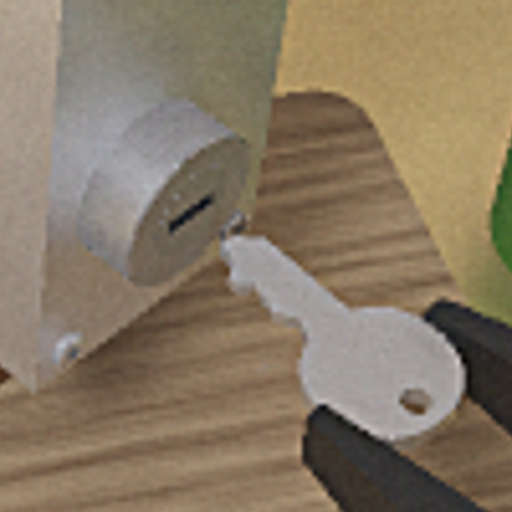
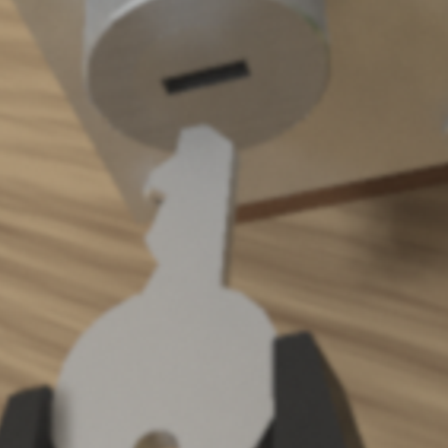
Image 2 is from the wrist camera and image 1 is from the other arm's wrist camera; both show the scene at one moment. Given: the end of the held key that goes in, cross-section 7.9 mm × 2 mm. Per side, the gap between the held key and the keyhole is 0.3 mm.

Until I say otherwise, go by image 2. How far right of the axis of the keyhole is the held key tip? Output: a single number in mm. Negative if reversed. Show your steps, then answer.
Leading end at [197, 134], keyhole at [205, 77]
Gap along the axis ≈ 7.0 mm
Pushed straight in, it lands at [196, 78]
Its miss has a component of 9.0 px left
Scale that way ≈ 10.52 px/mm
Offset = 9.0 / 10.52 = 0.9 mm
=> -0.9
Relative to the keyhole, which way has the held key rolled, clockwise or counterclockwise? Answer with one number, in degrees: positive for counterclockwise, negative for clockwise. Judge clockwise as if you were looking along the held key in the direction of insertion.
4
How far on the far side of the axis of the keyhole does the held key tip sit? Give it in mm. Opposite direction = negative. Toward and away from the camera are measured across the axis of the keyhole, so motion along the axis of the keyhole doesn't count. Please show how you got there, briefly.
Image 2: leading end at [197, 134], keyhole at [205, 77]
Image 1: leading end at [226, 245], keyhole at [190, 213]
Let g be the gap along the axis, d the offset away from image 2's camera, and s the offset to the right in image 2
s ≈ -0.9 mm
In image 2 it looks 5.1 mm out along the axis: 0.72 g + 0.7 d = 5.1
In image 1 it looks 0.6 mm across the axis (down is positive): 0.8 d - 0.6 s = 0.6
Solving: g = 7.0 mm, d = 0.1 mm
=> 0.1
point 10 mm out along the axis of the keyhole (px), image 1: [248, 255]
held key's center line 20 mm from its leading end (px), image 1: [336, 339]
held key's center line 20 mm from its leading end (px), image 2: [178, 314]
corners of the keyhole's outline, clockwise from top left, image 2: [159, 78], [245, 58], [252, 76], [167, 95]
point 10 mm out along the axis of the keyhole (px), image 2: [207, 157]
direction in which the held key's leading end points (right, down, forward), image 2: [0.15, -0.81, 0.57]
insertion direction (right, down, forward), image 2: [0.05, -0.81, 0.59]
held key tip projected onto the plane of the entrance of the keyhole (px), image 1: [186, 215]
